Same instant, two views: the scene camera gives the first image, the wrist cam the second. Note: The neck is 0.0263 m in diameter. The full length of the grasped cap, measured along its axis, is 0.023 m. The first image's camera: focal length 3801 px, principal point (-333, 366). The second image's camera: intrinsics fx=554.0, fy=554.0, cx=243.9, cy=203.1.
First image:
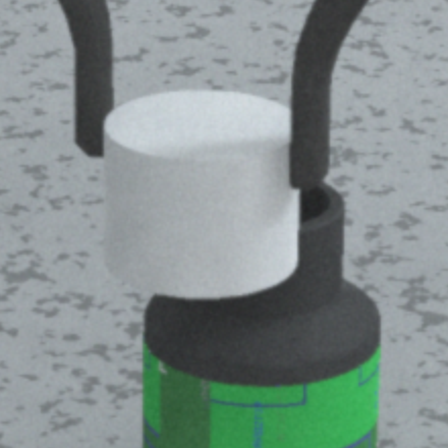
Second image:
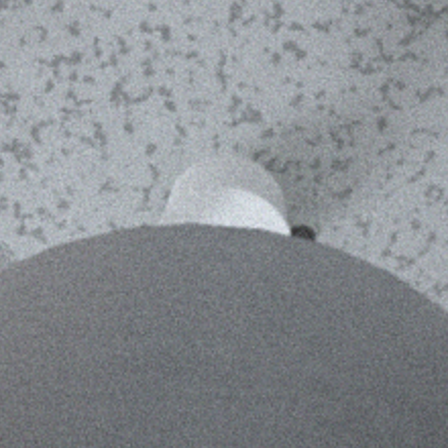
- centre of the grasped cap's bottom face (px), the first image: (200, 260)
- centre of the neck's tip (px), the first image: (264, 200)
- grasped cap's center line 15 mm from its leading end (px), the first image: (201, 172)
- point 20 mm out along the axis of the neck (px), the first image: (266, 87)
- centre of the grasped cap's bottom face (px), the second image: (226, 209)
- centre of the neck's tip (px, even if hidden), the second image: (227, 300)
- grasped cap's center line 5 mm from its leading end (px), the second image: (226, 217)
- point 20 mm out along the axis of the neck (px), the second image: (224, 342)
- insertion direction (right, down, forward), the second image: [0.00, -0.37, 0.93]
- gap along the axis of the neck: 0.8 mm
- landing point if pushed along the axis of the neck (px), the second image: (226, 208)
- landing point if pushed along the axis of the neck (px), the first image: (200, 265)

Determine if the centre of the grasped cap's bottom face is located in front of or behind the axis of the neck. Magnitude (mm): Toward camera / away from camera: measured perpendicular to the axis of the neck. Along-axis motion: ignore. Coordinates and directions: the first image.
25.9 mm in front

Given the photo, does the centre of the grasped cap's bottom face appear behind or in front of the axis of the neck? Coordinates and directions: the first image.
in front

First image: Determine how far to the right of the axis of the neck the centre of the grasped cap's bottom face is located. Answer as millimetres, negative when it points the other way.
-10.1

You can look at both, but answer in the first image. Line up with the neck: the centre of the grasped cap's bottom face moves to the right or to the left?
right

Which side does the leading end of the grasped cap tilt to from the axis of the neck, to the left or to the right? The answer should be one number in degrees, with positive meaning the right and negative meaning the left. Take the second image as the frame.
0
